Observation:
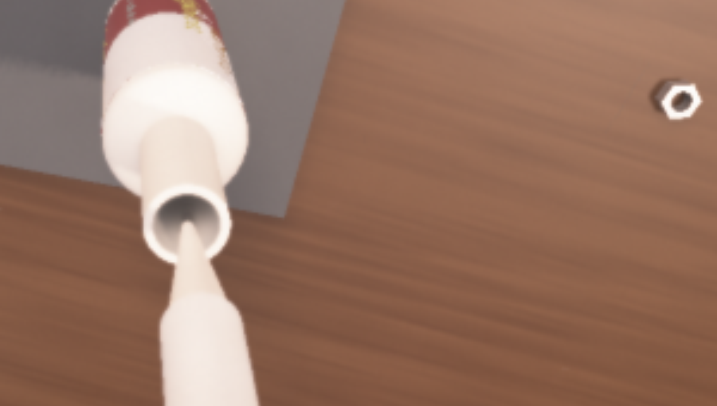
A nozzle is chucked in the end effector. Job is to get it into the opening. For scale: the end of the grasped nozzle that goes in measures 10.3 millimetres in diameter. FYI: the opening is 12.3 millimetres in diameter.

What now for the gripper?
It's lined up and straight, so slide it straight in.

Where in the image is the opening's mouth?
[186, 225]

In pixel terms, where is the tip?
[187, 226]

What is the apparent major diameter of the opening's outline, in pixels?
70

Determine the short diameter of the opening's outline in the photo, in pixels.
63

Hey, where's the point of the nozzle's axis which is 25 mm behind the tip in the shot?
[196, 291]

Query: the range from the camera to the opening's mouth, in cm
21.7 cm

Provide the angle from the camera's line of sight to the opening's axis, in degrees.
24

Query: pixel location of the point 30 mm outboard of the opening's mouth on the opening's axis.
[197, 304]

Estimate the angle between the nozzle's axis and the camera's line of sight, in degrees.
24

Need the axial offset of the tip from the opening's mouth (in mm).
0.2

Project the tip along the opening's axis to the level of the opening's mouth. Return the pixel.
[187, 226]
